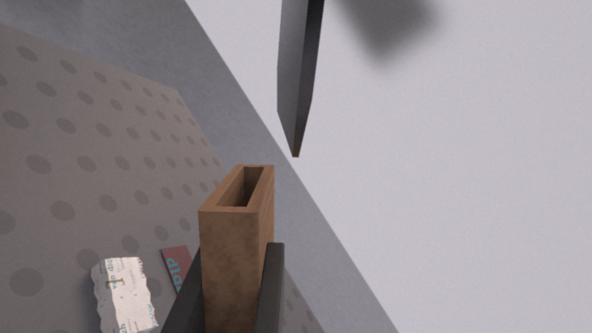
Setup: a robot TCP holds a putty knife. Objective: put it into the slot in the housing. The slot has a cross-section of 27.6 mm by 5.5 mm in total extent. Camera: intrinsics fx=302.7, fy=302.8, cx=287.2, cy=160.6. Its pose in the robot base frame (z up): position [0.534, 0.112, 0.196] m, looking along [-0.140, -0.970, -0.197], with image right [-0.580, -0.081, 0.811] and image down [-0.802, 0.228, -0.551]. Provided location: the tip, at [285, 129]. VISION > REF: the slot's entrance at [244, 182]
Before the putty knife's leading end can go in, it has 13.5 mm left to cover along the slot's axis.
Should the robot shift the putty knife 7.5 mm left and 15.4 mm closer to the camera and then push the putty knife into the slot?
No. That move goes the wrong way. Swing the putty knife's rear end 3° left and 13° farther from the camera, pivoting on its tip. Twist it 10° clockwise, as seen from its rear end. Move the putty knife 7.5 mm left and 15.4 mm farther from the camera. Then push it straight in.

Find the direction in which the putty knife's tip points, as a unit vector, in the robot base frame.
[-0.73, -0.21, -0.65]

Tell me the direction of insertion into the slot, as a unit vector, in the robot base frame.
[-0.81, 0.00, -0.59]

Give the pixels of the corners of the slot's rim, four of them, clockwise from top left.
[243, 166], [264, 167], [246, 206], [214, 206]

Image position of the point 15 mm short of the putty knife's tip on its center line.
[295, 27]

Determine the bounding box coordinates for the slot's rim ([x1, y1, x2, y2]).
[214, 166, 264, 206]

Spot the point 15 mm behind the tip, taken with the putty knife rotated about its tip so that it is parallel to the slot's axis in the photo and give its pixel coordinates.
[287, 28]

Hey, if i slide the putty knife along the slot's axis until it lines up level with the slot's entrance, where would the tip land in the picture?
[284, 209]
